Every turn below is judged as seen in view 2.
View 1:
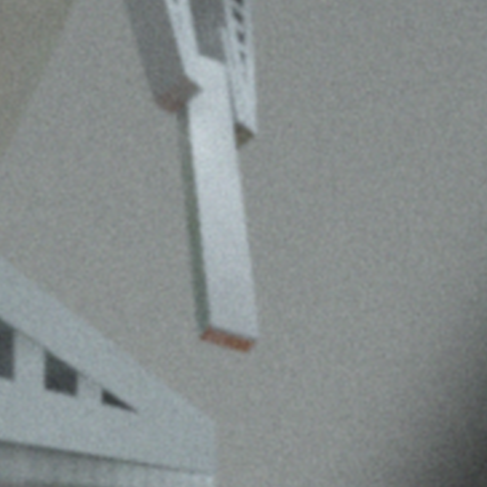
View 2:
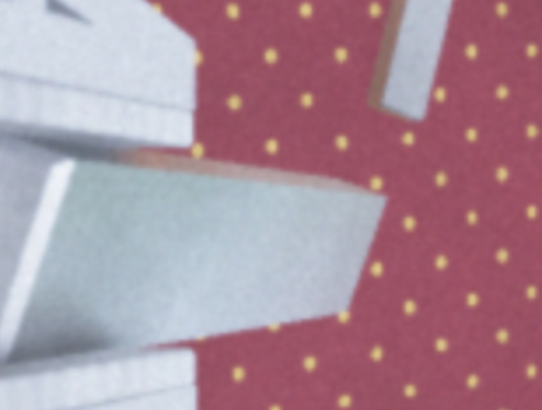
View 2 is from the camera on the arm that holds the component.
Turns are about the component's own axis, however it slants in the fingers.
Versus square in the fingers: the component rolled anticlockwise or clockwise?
clockwise
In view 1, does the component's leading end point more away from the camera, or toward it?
toward
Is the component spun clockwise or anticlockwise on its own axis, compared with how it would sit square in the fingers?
clockwise
